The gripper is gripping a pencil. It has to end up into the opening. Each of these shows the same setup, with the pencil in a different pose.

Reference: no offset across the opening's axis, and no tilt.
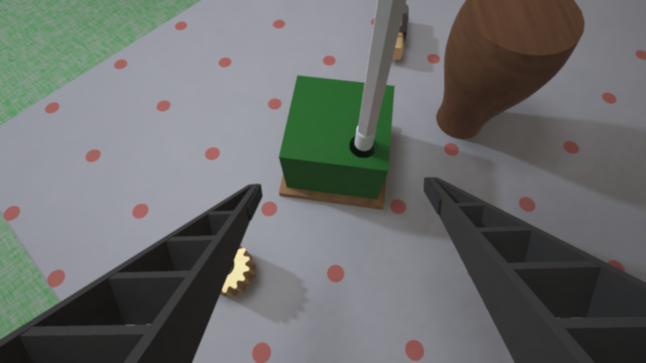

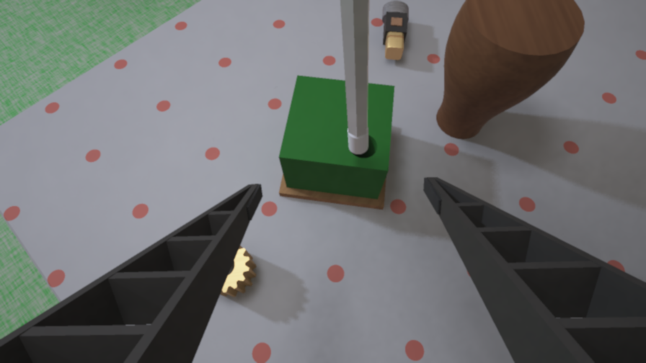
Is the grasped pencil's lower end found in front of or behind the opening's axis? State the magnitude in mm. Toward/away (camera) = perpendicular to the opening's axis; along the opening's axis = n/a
in front, 8.9 mm
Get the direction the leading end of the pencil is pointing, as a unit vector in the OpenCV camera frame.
[0.10, 0.50, 0.86]
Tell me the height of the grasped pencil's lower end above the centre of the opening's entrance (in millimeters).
12.5 mm

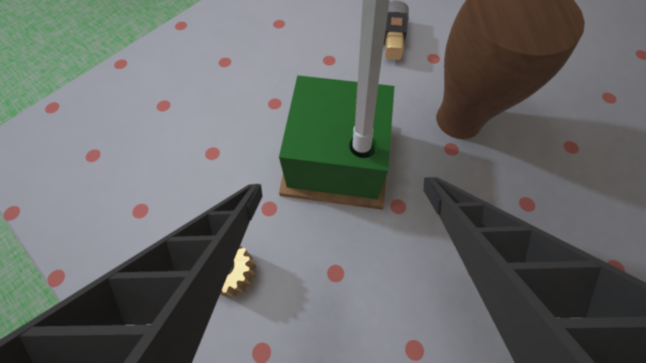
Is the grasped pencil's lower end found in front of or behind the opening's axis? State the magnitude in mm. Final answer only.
in front, 3.1 mm
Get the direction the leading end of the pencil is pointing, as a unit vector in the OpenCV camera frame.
[0.04, 0.50, 0.86]
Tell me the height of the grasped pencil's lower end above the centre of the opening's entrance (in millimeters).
4.8 mm
